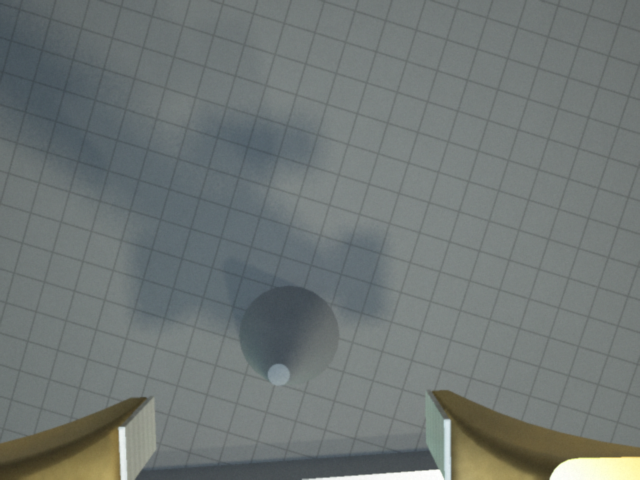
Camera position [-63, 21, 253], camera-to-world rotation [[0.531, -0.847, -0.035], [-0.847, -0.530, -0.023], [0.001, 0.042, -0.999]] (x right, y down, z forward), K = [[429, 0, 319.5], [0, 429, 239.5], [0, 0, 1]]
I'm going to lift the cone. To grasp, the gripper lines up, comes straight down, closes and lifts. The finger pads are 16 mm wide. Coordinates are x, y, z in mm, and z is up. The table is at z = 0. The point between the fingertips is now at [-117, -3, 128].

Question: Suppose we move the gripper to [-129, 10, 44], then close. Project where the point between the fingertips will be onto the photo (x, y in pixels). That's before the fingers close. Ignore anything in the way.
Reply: [267, 347]

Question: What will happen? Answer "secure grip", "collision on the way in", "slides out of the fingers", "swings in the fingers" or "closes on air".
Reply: secure grip
